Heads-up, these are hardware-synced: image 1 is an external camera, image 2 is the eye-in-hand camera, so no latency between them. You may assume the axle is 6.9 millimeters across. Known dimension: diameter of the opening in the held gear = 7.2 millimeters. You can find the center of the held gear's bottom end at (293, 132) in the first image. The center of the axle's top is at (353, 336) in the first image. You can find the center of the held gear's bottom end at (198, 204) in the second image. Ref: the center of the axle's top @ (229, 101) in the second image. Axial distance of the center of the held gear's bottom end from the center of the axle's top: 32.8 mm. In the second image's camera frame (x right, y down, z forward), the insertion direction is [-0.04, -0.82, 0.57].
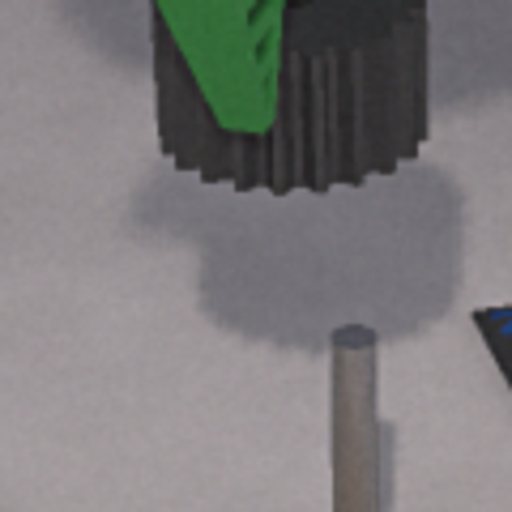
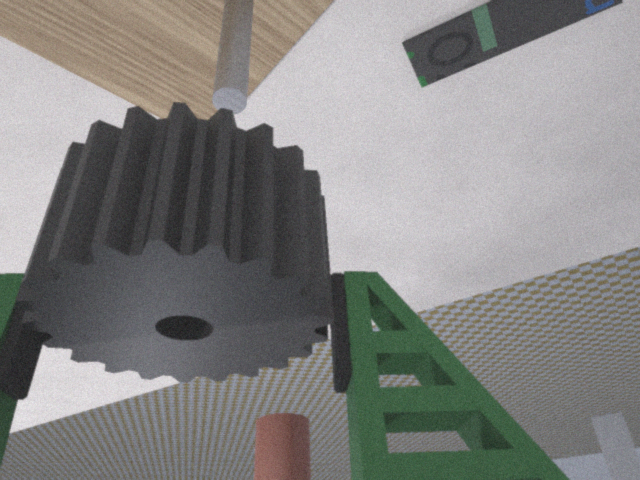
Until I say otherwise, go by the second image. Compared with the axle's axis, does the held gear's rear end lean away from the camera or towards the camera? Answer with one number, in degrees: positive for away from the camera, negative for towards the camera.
-1

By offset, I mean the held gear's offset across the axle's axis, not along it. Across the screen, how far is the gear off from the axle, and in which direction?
3.2 mm to the left

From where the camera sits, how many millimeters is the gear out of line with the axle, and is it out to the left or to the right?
3.2 mm, to the left

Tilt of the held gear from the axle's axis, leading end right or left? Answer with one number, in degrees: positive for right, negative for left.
-1

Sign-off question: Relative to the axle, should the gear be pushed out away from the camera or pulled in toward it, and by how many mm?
Out away from the camera, 7.3 mm

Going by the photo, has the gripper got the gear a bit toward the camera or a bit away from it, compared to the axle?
A bit toward the camera, 7.3 mm.
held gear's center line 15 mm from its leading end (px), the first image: (290, 34)
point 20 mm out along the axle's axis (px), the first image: (352, 214)
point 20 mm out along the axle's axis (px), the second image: (222, 175)
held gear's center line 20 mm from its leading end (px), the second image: (185, 325)
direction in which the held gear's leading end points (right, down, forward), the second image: [-0.05, -0.81, 0.59]
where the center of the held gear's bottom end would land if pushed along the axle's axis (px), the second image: (216, 68)
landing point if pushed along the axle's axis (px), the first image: (298, 335)

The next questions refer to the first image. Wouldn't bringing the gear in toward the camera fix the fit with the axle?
Yes

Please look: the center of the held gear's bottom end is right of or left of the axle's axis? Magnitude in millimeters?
left, 7.9 mm

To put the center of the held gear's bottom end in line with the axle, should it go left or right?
right

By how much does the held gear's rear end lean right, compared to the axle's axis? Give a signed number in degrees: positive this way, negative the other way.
-1
